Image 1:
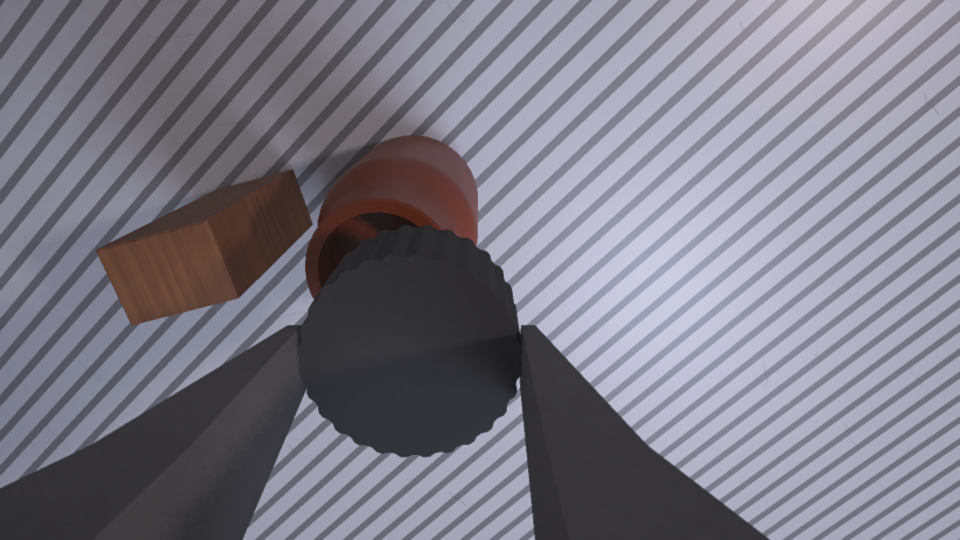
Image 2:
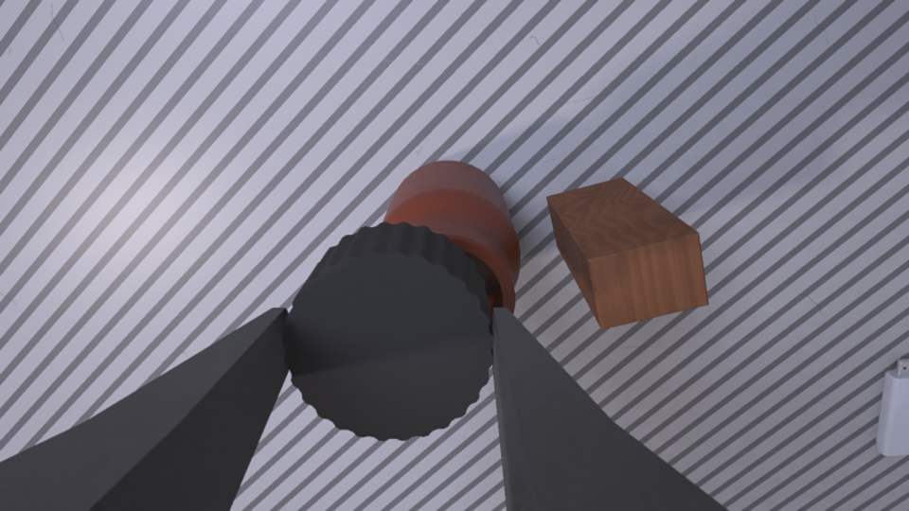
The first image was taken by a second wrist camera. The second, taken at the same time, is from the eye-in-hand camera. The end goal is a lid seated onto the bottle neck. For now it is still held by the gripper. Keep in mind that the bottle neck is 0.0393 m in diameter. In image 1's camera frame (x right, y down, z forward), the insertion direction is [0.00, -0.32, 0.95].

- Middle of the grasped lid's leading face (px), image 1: (420, 318)
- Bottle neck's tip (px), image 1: (380, 273)
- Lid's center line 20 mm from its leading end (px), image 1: (411, 356)
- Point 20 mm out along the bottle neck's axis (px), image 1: (367, 301)
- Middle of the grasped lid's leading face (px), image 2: (397, 309)
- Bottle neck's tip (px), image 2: (445, 302)
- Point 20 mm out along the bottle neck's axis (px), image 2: (444, 334)
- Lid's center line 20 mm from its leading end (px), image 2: (389, 346)
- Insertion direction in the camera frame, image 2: [0.00, -0.32, 0.95]
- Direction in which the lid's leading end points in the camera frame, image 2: [0.00, -0.32, 0.95]
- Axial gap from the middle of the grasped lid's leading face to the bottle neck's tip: 16.8 mm
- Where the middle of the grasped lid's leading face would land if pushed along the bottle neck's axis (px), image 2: (403, 284)
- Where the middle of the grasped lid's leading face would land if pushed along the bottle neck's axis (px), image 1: (426, 293)
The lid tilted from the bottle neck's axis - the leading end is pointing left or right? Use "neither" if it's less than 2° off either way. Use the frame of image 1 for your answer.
neither
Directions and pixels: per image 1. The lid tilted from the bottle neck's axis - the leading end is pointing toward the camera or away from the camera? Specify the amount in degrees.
0°
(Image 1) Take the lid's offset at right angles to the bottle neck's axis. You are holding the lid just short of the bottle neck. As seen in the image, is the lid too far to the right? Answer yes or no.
Yes
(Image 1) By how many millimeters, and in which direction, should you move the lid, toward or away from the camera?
1.2 mm toward the camera
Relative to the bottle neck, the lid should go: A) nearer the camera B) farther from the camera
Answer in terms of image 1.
A
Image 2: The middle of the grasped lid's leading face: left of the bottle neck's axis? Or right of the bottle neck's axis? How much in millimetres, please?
Left, 12.2 mm
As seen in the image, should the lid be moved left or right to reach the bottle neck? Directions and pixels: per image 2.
Right
